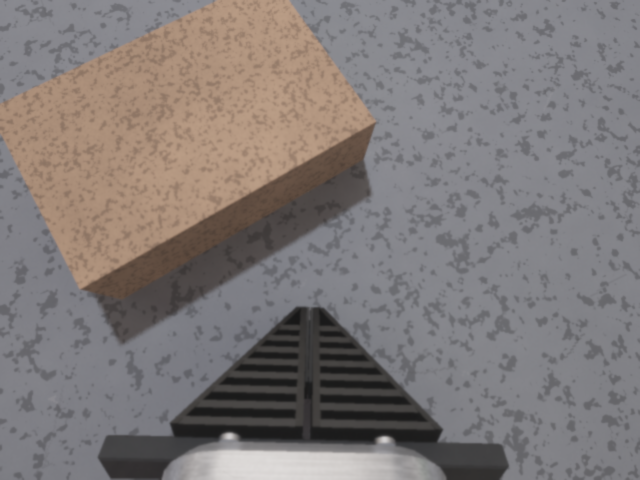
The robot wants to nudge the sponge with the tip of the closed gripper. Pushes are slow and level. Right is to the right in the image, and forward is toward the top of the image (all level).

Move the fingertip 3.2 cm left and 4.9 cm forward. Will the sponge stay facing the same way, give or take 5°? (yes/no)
yes

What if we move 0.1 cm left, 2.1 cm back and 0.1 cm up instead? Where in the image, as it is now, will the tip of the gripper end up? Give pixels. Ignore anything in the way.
(307, 382)
